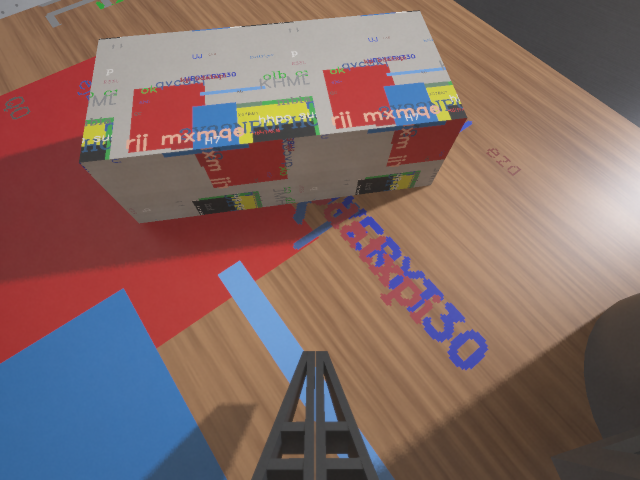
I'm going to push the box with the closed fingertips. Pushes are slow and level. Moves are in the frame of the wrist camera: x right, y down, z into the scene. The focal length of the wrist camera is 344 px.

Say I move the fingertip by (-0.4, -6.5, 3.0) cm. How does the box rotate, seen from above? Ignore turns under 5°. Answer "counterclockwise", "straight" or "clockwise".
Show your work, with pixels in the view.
The push goes from (315, 356) to (304, 142).
In the view, it goes mostly up.
The center of mass is at (278, 117). Projected to the push's height, it's at (278, 122).
The push's line passes right of the center of mass.
Pushing up, right of the center of mass, turns it counterclockwise.
Answer: counterclockwise

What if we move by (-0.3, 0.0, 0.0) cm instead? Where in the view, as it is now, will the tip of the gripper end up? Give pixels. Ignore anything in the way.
(304, 356)

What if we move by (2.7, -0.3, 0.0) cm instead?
(418, 343)
